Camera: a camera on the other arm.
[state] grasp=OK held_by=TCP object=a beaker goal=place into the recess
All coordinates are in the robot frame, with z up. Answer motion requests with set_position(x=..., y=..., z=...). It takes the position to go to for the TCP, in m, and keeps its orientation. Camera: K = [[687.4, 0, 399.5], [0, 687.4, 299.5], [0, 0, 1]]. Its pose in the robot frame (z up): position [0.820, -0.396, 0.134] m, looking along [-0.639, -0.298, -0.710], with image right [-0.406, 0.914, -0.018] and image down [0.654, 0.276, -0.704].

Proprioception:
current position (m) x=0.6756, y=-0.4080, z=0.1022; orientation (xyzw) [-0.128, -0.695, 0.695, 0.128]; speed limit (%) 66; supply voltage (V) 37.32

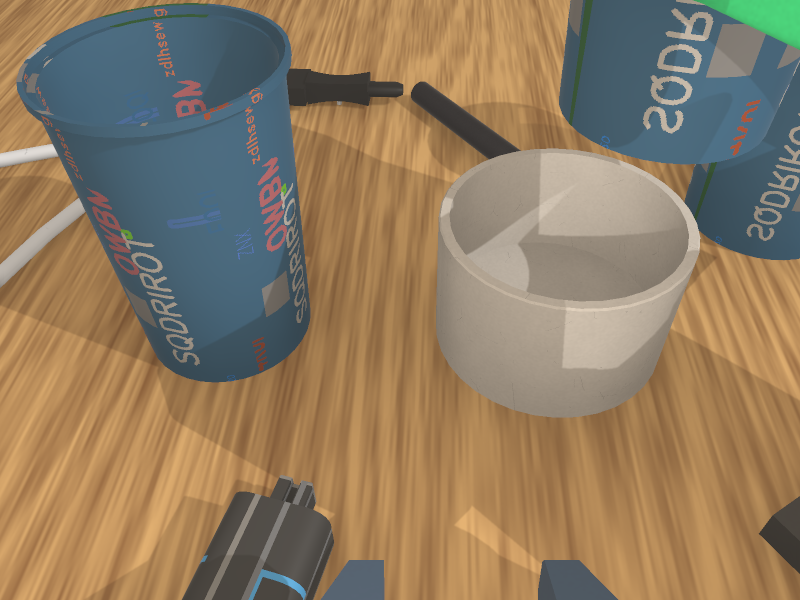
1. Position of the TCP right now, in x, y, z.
x=0.6756, y=-0.4080, z=0.1022
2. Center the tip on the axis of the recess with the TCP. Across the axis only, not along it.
set_position(x=0.6911, y=-0.4207, z=0.1022)
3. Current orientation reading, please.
[-0.128, -0.695, 0.695, 0.128]
